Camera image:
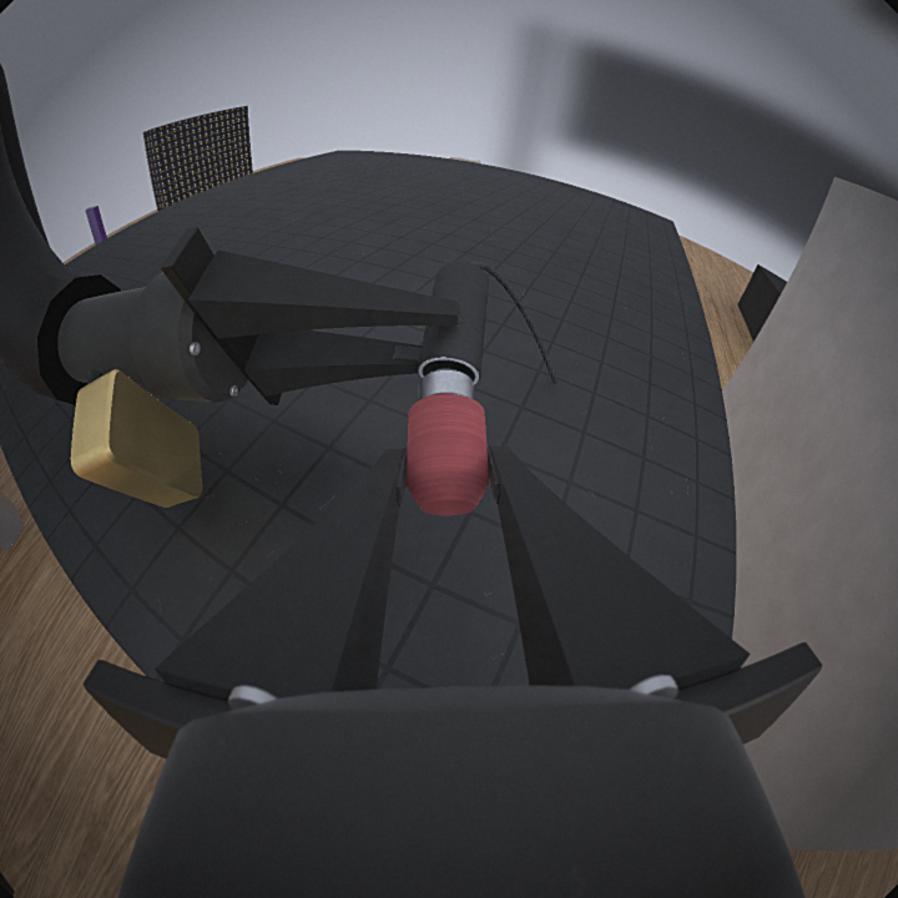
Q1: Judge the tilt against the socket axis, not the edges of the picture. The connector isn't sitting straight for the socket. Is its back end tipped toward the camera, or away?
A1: Toward
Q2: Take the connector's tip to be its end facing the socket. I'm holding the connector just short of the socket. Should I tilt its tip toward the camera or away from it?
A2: Toward the camera.
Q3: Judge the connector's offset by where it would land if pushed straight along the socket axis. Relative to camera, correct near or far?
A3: Far
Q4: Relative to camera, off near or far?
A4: Near
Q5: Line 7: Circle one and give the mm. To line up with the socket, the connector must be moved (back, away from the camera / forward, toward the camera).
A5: Back, away from the camera, 2.1 mm
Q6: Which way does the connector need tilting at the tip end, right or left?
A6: Right
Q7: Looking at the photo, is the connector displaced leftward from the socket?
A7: Yes
